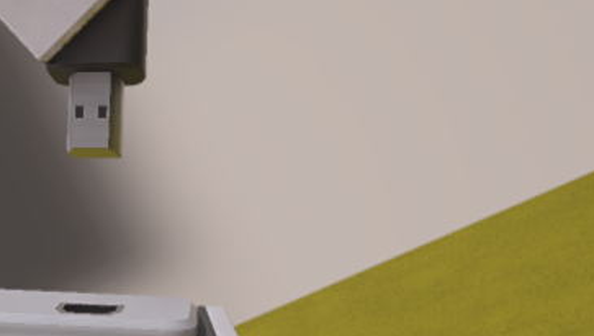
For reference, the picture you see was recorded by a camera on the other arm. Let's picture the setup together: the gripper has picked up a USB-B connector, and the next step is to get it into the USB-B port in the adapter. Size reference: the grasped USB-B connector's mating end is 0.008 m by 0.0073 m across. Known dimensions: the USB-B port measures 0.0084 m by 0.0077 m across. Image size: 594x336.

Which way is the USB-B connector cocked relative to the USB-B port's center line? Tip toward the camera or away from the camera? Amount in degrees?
toward, 13°

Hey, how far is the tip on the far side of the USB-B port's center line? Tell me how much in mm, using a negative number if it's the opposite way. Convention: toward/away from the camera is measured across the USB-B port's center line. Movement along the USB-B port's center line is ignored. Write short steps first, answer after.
Tip at (93, 154), USB-B port at (89, 309)
Gap along the axis ≈ 24.2 mm
Pushed straight in, it lands at (89, 309)
Its miss has a component of 0.0 px away from the camera
Scale that way ≈ 1.11 px/mm
Offset = 0.0 / 1.11 = 0.0 mm
Answer: 0.0

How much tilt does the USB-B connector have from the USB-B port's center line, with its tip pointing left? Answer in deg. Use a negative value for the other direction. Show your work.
Tip at (93, 154)
20 mm back along its center line: (98, 26)
If it were straight, that would be at (96, 20)
The difference has a component of 1.5 px right
At about 6.53 px/mm, that's 1.5 / 6.53 = 0.2 mm
Its rear end leans asin(0.2 / 20) = 1° that way, so its tip points left
Answer: +1

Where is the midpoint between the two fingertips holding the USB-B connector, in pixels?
(103, 20)

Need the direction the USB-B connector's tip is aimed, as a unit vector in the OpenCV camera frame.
[-0.04, 1.00, -0.07]

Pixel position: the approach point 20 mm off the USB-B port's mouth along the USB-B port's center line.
(92, 181)
